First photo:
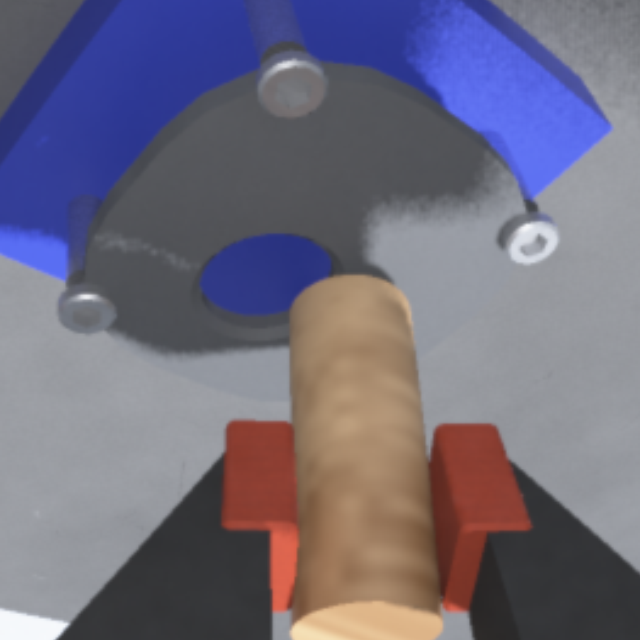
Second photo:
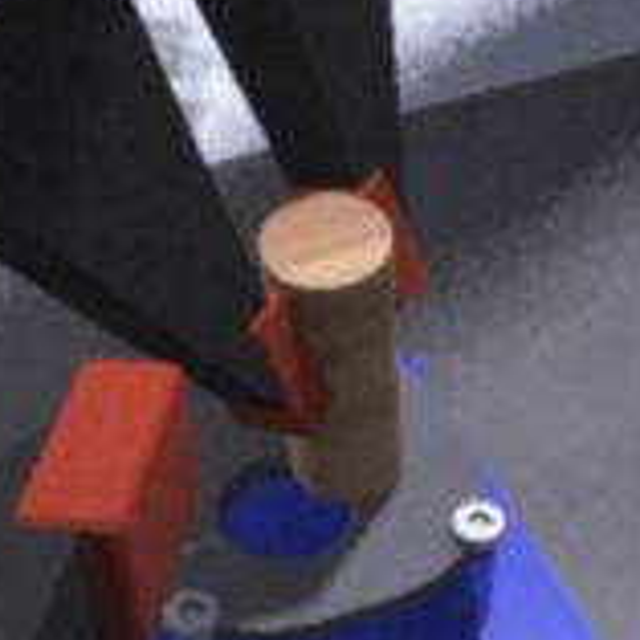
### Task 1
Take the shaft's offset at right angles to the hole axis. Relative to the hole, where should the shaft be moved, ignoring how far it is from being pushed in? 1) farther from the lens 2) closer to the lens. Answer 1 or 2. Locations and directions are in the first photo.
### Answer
2
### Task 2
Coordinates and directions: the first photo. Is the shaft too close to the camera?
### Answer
No.
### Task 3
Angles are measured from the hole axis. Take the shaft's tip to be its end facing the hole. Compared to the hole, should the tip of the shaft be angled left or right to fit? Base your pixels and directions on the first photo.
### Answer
Left.
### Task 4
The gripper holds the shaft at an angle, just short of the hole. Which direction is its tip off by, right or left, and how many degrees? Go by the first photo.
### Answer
Right, 8 degrees
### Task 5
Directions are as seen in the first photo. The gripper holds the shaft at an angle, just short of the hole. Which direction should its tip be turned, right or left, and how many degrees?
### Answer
Left, 8 degrees
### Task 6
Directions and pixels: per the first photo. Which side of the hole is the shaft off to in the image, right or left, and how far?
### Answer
Right, 9 mm
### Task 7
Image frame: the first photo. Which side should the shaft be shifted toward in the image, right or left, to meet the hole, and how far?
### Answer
Left, 9 mm
